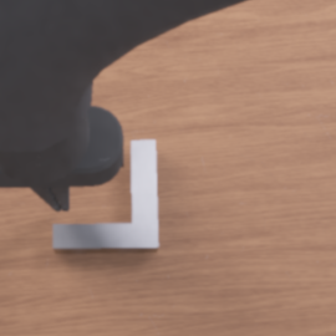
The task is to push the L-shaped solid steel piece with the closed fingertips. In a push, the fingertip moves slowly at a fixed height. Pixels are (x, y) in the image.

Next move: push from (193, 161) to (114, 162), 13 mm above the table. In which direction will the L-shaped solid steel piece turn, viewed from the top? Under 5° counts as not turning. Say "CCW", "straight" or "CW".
CCW
